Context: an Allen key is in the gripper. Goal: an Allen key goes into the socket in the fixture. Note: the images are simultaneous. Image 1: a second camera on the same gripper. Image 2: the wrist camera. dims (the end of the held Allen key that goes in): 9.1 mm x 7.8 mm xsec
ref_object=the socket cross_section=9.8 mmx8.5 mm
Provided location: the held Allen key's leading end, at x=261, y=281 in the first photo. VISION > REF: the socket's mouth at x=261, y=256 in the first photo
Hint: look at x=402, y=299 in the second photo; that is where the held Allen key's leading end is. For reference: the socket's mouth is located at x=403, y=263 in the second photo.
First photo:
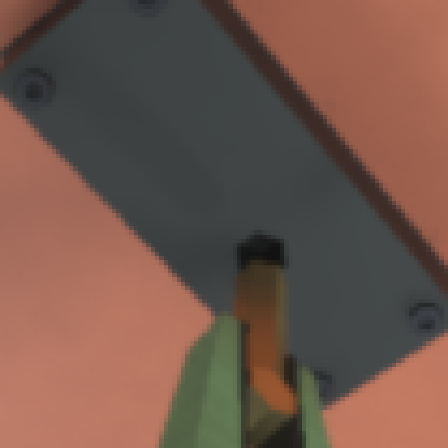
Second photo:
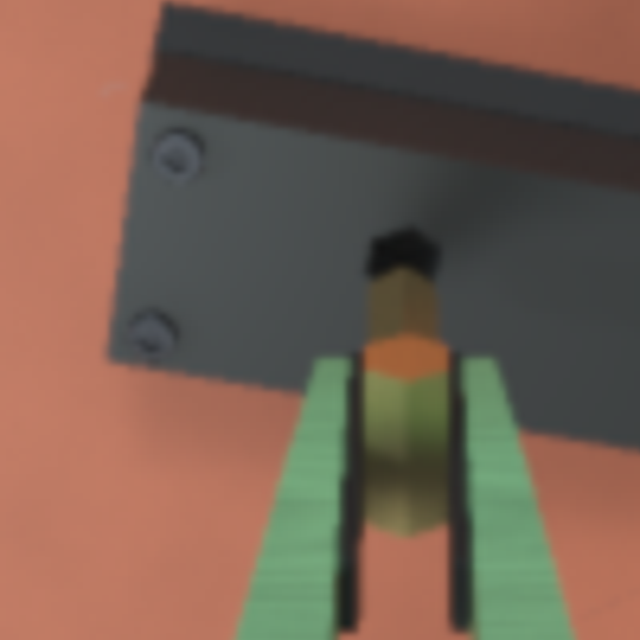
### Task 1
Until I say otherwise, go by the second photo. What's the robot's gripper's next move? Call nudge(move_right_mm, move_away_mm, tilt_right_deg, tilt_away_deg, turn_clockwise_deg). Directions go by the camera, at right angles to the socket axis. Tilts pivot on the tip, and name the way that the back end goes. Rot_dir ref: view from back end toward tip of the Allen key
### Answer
nudge(0.1, 0.0, -1, 2, 11)
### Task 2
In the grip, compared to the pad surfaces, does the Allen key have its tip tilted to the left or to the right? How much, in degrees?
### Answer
1° left
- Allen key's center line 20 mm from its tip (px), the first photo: x=257, y=343
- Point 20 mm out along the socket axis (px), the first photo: x=260, y=312
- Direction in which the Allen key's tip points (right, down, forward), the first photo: [0.05, -0.52, 0.85]
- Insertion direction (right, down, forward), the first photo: [0.02, -0.51, 0.86]
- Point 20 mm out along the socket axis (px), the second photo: x=403, y=347
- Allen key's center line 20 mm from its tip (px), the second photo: x=404, y=385
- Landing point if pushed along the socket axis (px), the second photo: x=402, y=263
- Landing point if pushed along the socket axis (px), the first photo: x=261, y=256
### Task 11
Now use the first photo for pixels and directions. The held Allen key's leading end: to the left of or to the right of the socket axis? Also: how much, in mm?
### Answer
0.1 mm right
